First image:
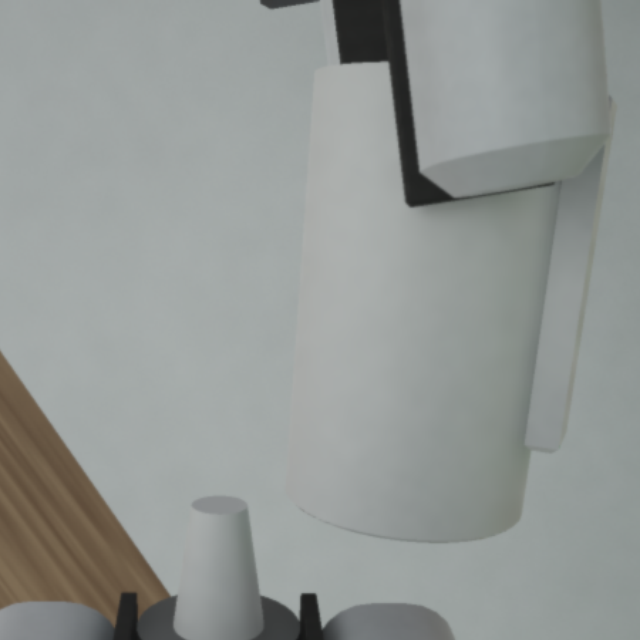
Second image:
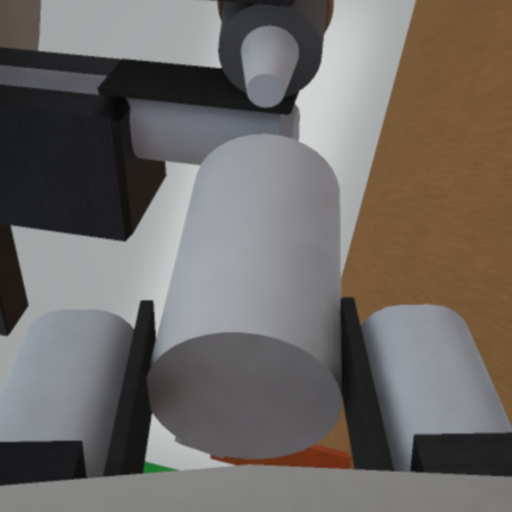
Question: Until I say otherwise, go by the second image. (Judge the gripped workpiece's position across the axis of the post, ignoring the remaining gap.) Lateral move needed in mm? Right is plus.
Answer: -2 mm

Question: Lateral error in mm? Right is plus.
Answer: 2 mm

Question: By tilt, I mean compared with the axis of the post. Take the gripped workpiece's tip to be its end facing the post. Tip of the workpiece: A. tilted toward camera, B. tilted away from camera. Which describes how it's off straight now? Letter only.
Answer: A

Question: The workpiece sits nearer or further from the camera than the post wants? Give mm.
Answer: Further, 15 mm.

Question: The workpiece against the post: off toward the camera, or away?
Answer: away
